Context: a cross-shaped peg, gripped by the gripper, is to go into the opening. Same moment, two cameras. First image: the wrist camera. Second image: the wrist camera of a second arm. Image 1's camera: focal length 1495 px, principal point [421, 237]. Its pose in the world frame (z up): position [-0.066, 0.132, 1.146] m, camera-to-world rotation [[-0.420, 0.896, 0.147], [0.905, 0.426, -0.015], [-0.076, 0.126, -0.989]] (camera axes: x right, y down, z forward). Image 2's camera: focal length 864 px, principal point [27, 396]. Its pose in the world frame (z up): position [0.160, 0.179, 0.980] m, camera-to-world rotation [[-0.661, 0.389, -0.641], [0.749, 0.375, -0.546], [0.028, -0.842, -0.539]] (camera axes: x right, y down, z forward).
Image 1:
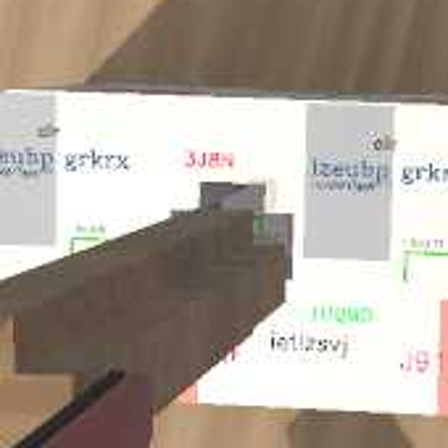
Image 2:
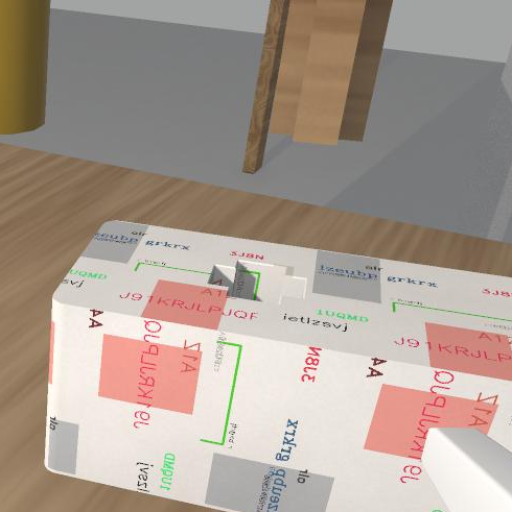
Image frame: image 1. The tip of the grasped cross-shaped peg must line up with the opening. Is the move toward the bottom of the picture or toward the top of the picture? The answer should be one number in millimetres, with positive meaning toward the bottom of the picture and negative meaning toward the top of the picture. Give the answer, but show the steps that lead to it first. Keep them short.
Tip at [224, 271], opening at [231, 244]
Gap along the axis ≈ 34.8 mm
Pushed straight in, it lands at [266, 241]
Its miss has a component of 3.4 px toward the top of the picture
Scale that way ≈ 5.81 px/mm
Offset = 3.4 / 5.81 = 0.6 mm
Answer: 0.6
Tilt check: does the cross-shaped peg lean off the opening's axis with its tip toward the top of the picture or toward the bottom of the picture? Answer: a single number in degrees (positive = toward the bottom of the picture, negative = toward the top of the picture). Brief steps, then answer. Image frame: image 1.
Tip at [224, 271]
50 mm back along its center line: [126, 328]
If it were straight, that would be at [133, 336]
The difference has a component of 7.7 px toward the top of the picture
At about 8.61 px/mm, that's 7.7 / 8.61 = 0.9 mm
Its back end leans asin(0.9 / 50) = 1° that way, so its tip points toward the bottom of the picture
Answer: 1
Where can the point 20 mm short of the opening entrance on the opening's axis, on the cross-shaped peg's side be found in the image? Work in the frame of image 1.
[206, 260]
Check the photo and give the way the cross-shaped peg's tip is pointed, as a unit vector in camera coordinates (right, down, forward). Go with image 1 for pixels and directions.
[0.09, -0.11, 0.99]
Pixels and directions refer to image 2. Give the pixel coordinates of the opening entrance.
[257, 280]
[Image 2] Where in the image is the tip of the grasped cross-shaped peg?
[315, 132]
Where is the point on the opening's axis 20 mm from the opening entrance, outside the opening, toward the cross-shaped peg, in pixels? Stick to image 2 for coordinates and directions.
[273, 197]
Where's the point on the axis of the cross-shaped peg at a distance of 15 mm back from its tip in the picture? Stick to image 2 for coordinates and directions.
[329, 56]
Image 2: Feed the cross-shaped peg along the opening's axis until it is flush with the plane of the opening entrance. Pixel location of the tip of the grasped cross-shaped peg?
[284, 283]
